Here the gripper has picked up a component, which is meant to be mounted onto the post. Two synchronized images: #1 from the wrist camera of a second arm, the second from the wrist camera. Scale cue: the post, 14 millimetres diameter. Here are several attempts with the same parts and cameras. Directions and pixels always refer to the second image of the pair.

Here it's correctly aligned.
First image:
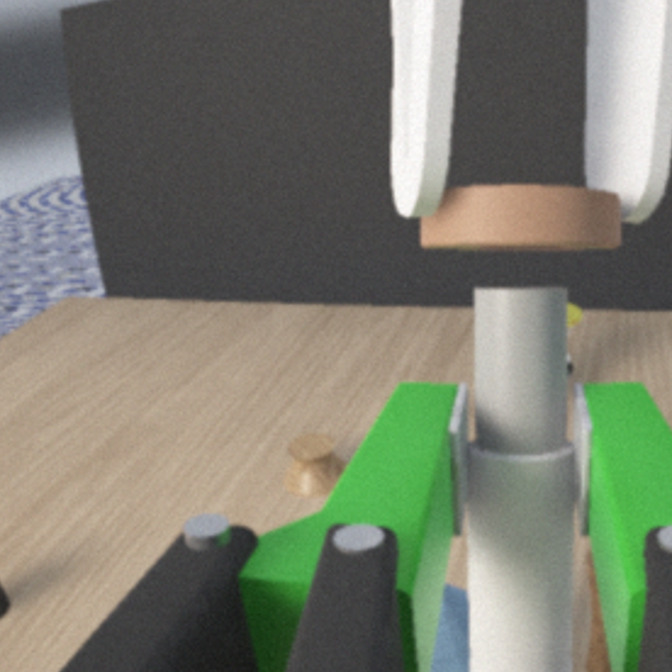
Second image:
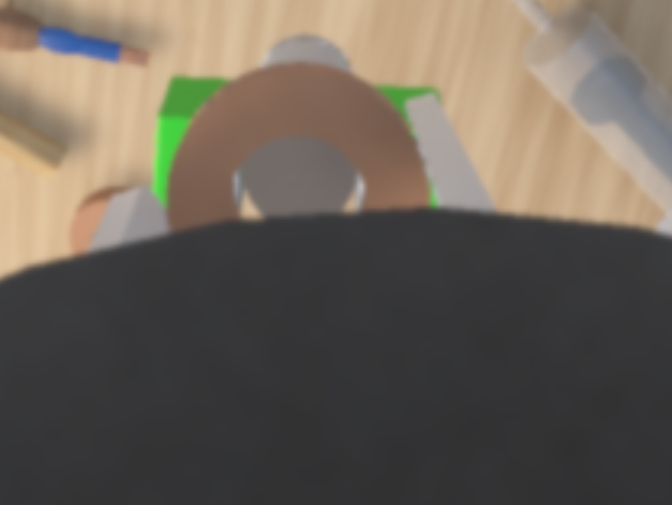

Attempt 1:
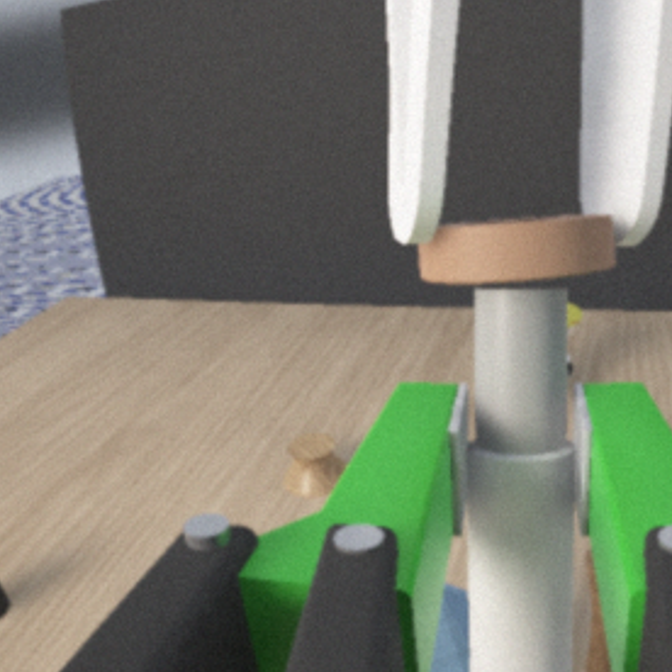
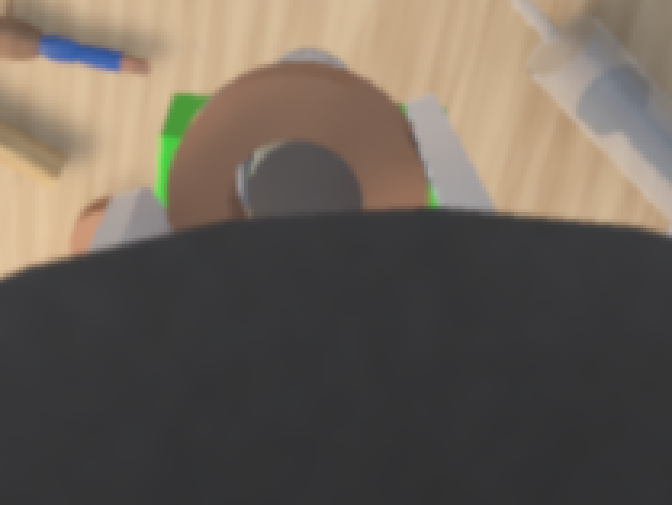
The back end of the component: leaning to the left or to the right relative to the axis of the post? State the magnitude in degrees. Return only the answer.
Left, 4.2 deg
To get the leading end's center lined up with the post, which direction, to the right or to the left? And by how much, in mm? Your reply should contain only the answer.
0 mm
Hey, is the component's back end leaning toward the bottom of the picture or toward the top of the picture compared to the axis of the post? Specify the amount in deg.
Down, 4.7 deg

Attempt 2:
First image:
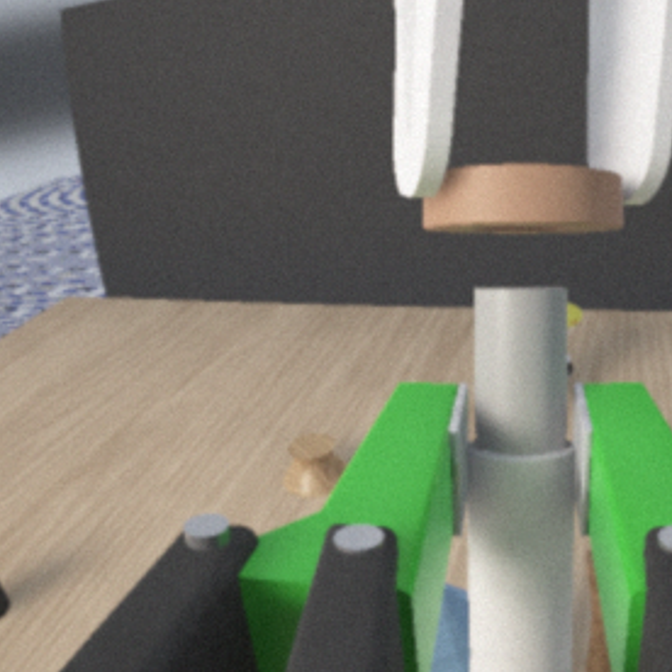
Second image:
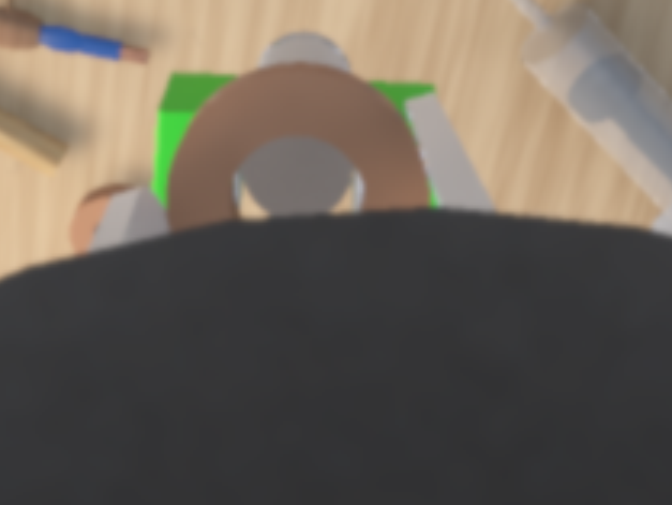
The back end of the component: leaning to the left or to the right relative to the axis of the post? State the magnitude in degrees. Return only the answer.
Left, 0.2 deg
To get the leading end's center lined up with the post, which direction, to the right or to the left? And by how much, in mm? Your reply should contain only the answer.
0 mm
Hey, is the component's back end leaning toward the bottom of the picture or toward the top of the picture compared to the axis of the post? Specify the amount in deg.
Down, 0.1 deg

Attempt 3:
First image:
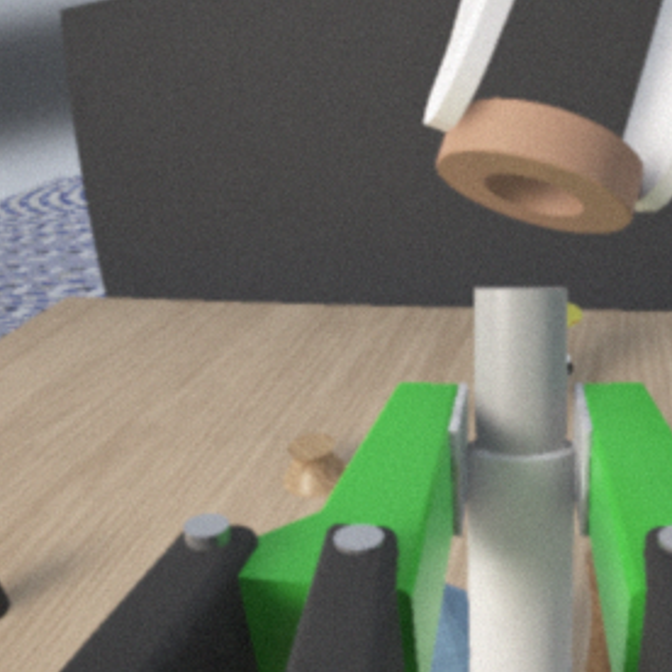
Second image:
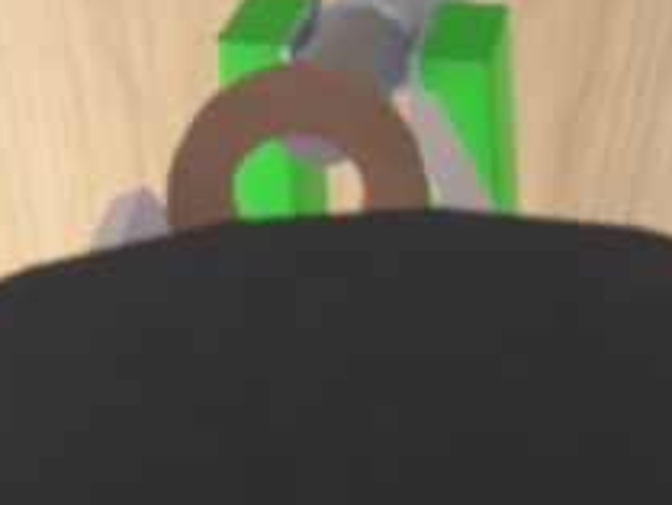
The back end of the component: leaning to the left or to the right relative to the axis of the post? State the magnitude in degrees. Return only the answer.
Right, 15.8 deg
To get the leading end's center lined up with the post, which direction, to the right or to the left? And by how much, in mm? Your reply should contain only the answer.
Left, 2 mm
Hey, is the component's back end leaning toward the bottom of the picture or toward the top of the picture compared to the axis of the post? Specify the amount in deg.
Up, 12.7 deg

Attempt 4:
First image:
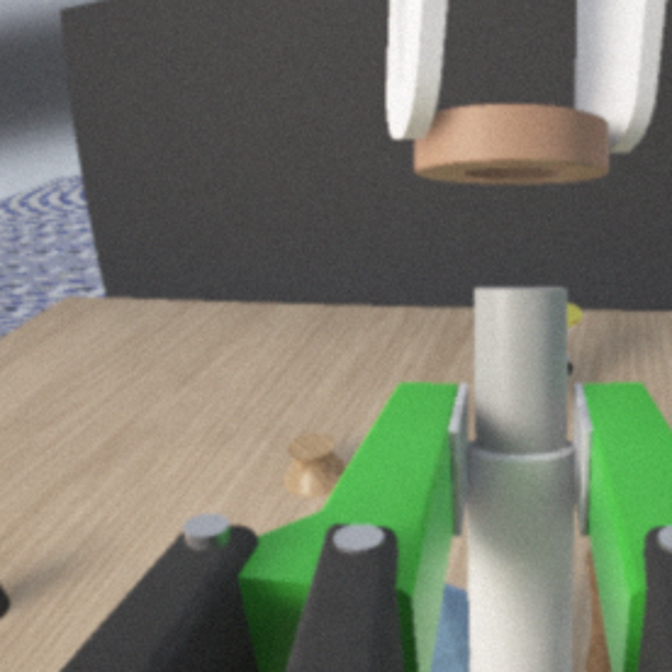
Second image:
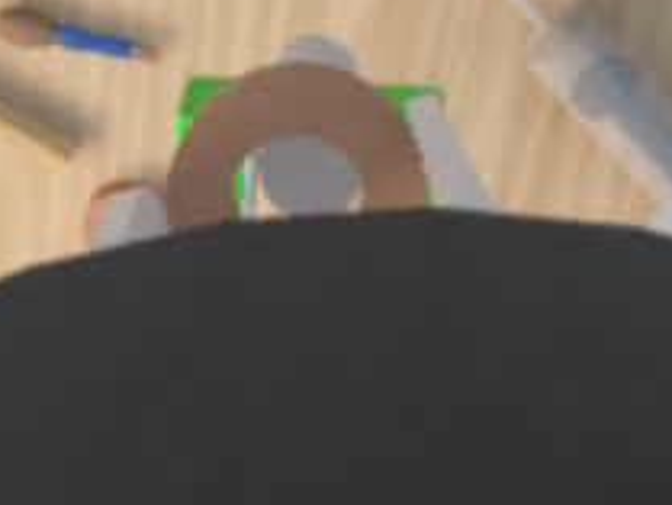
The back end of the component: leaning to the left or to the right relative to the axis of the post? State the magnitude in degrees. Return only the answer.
Left, 0.1 deg
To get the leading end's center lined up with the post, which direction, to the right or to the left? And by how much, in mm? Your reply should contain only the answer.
Right, 1 mm
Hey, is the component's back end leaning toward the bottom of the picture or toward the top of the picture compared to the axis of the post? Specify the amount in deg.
Down, 0.4 deg
